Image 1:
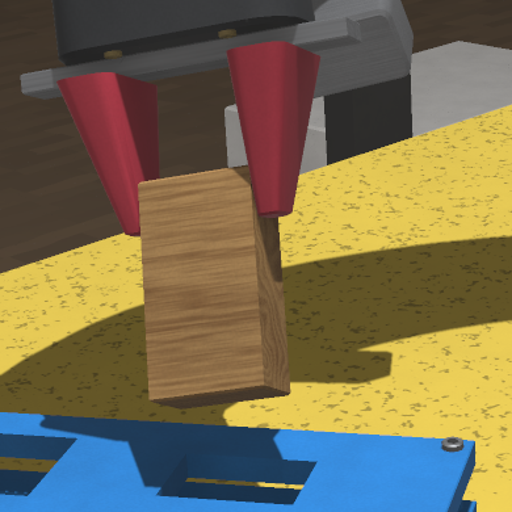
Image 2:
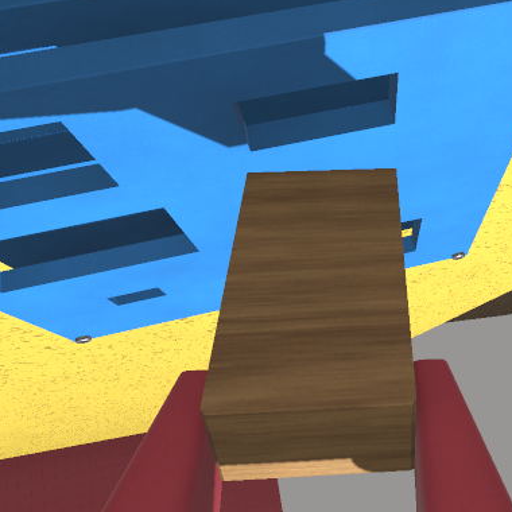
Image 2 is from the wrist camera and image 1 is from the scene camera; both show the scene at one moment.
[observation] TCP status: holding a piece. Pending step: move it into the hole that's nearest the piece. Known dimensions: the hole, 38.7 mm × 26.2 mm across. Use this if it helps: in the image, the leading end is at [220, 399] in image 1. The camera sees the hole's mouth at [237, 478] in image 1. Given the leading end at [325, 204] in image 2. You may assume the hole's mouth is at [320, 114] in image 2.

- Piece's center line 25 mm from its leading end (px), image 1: [215, 309]
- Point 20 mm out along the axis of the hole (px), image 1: [233, 412]
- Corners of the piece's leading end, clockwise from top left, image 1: [152, 402], [262, 388], [287, 395], [181, 409]
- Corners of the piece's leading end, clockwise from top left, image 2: [251, 173], [393, 168], [393, 232], [261, 237]
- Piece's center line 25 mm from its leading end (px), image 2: [321, 281]
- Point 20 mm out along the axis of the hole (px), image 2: [336, 187]
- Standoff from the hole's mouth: 24 mm
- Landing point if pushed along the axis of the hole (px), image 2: [306, 116]
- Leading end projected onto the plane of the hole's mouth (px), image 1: [226, 477]
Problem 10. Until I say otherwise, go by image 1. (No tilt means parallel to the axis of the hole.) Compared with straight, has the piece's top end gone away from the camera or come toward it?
Away
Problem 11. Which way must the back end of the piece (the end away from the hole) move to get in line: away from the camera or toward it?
Toward it
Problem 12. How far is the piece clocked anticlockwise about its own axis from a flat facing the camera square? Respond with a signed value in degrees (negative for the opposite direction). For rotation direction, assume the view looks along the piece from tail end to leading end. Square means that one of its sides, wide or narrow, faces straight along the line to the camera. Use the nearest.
-22
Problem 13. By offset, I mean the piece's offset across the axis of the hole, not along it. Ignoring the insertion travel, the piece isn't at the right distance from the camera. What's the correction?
Bring it closer to the camera.
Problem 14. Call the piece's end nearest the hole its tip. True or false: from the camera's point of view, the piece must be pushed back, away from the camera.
False
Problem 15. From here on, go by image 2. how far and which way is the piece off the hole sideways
3 mm left
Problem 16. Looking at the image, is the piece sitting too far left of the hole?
Yes
